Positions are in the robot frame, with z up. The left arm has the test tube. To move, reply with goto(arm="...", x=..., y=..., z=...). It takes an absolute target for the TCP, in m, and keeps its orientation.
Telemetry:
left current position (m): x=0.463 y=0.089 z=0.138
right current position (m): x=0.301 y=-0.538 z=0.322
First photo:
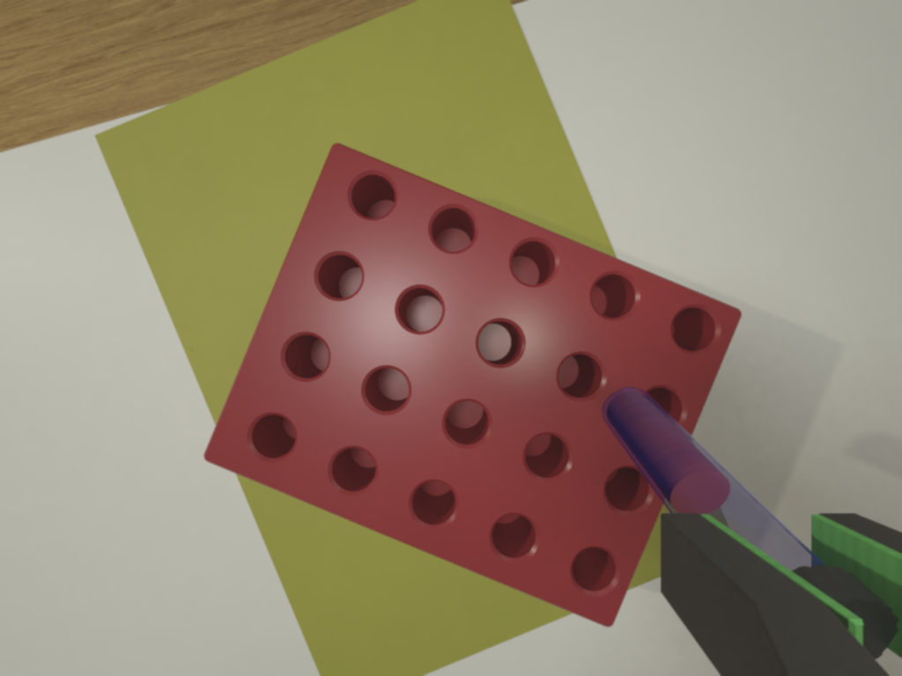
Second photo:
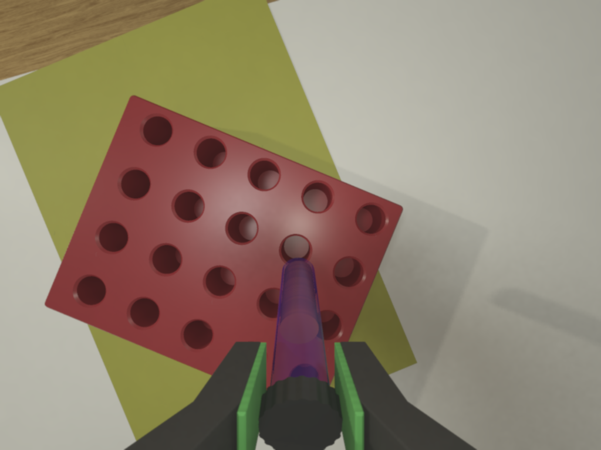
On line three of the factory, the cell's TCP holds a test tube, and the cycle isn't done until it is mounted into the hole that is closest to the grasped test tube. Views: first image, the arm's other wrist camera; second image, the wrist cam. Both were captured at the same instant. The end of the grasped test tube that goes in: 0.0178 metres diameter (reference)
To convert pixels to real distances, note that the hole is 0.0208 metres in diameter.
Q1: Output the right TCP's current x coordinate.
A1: 0.301
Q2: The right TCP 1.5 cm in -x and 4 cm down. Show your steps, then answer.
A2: Now at x=0.301 y=-0.538 z=0.322
Move by x=-0.015 y=0.000 z=-0.040
x: 0.301 - 0.015 = 0.286
y: -0.538 + 0.000 = -0.538
z: 0.322 - 0.040 = 0.282
Answer: goto(arm="right", x=0.286, y=-0.538, z=0.282)
